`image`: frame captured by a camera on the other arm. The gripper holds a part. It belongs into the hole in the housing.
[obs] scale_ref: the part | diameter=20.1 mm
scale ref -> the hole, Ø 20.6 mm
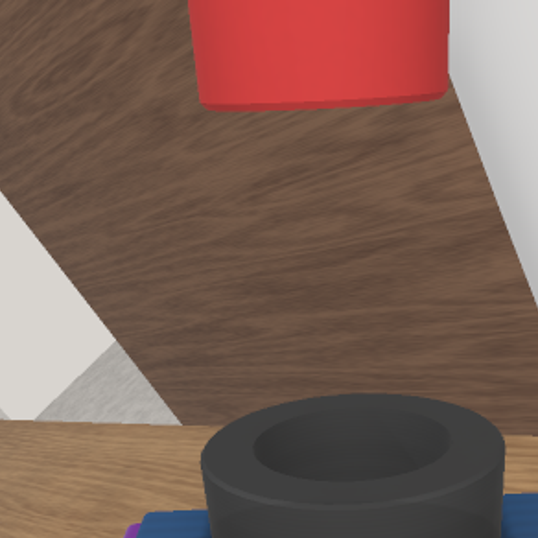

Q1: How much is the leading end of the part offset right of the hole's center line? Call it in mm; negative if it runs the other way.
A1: -1
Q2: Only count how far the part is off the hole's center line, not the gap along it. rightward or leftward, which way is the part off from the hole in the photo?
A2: leftward
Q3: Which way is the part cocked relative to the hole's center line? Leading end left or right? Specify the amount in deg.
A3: left, 0.3°
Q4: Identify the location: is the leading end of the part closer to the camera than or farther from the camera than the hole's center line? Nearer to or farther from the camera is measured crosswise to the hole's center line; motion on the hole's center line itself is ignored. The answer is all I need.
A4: closer
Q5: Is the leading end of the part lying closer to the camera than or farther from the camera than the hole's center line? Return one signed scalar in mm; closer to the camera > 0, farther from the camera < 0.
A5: +3
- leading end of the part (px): (324, 103)
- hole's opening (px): (352, 441)
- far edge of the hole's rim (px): (349, 408)
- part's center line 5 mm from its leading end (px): (320, 27)
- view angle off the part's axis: 88.0°
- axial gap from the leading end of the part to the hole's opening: 30 mm
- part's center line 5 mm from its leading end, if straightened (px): (320, 27)
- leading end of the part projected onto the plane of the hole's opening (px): (343, 451)
